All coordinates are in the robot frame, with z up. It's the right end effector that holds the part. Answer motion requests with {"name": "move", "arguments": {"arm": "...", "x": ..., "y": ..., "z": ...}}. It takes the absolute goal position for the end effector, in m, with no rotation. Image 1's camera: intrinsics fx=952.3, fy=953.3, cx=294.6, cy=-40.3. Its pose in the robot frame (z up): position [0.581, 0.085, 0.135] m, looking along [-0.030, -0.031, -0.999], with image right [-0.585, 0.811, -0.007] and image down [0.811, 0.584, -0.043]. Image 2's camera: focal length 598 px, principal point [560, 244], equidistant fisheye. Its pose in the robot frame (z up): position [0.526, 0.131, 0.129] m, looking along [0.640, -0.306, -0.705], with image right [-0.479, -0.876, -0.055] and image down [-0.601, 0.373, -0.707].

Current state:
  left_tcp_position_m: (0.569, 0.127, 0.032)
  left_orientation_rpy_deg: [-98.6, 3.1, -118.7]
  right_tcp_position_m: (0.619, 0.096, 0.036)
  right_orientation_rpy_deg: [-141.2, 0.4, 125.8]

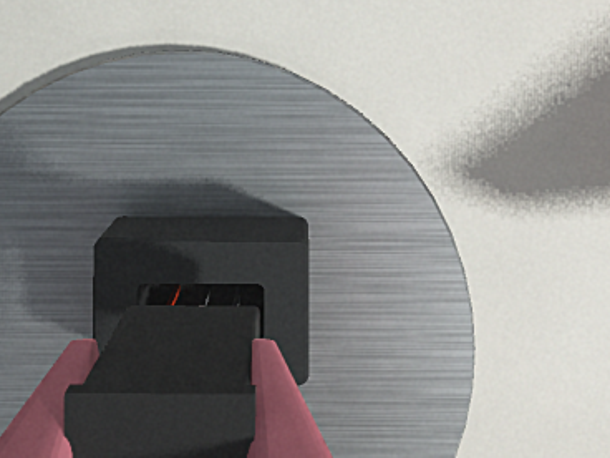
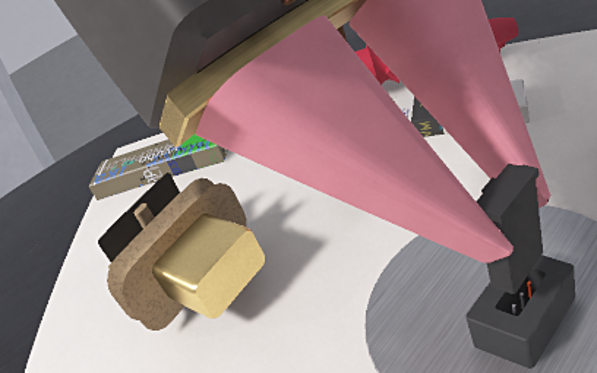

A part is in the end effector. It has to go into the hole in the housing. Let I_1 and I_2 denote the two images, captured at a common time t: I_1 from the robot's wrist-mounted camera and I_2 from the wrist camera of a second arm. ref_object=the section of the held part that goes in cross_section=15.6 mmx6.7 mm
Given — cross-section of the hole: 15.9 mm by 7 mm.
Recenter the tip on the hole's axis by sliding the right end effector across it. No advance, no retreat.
{"name": "move", "arguments": {"arm": "right", "x": 0.619, "y": 0.096, "z": 0.036}}
